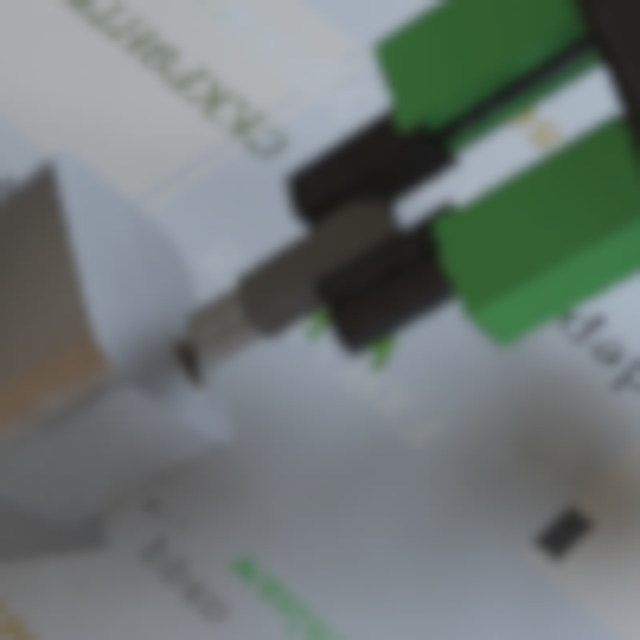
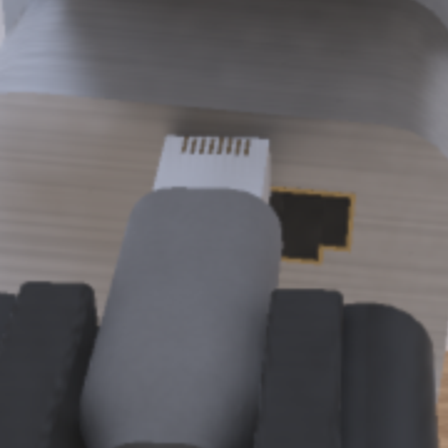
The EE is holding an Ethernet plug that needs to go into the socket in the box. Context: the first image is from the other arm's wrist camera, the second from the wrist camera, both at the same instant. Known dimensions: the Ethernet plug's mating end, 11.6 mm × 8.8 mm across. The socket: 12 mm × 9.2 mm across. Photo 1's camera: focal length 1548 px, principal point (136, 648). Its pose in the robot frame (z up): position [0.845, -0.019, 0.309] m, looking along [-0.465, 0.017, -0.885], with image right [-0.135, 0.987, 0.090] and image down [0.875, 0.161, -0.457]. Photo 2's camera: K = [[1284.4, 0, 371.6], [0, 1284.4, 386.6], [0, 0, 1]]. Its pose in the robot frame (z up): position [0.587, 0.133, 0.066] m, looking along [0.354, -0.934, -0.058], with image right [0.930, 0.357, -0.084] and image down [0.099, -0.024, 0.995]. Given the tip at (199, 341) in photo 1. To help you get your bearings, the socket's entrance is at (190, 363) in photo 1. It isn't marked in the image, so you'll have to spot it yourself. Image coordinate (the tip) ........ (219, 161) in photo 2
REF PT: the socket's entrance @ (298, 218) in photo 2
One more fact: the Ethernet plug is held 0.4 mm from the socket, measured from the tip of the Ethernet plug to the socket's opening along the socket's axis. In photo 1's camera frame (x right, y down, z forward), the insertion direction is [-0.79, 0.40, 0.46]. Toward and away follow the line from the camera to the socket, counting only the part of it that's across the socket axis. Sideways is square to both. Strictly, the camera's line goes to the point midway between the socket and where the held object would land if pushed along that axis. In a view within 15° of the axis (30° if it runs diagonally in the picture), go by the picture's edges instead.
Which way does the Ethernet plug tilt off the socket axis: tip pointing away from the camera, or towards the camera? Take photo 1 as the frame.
away
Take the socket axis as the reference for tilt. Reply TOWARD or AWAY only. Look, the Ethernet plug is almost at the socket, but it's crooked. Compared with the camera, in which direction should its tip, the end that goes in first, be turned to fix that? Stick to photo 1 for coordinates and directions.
TOWARD
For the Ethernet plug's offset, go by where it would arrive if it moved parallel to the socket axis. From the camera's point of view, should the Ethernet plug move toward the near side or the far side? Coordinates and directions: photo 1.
Toward the near side.
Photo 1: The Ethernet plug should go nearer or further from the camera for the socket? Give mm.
Nearer, 11.2 mm.
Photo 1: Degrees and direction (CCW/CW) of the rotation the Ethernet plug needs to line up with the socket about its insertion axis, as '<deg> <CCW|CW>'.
3 CW
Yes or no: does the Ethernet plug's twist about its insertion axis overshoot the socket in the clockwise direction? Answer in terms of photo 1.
No
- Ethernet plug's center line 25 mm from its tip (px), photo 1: (291, 285)
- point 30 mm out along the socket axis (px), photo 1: (305, 294)
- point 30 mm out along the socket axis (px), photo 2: (276, 371)
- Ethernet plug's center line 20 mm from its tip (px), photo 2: (201, 261)
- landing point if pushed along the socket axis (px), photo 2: (219, 160)
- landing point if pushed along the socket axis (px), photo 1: (198, 342)
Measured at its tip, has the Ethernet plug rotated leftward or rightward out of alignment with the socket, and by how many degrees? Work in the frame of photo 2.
Leftward, 2°
